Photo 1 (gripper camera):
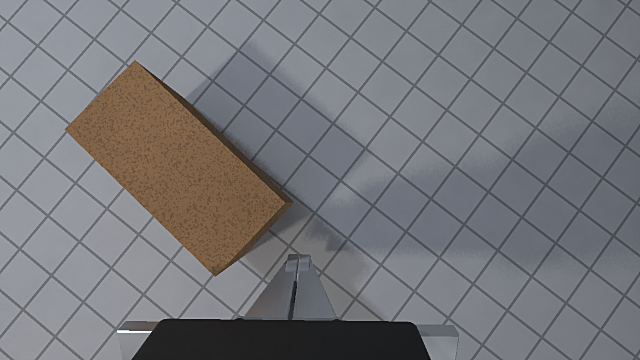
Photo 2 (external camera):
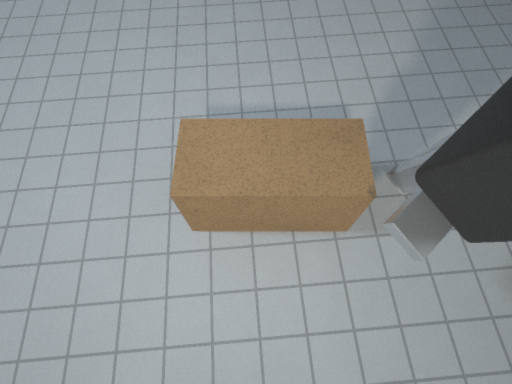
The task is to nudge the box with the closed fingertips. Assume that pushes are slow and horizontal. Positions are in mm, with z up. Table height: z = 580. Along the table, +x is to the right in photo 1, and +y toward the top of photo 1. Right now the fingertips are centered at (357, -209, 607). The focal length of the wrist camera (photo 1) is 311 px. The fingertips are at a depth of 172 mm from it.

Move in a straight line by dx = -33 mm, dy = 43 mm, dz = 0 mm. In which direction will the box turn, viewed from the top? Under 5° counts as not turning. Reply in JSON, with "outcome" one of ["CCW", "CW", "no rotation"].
{"outcome": "CCW"}
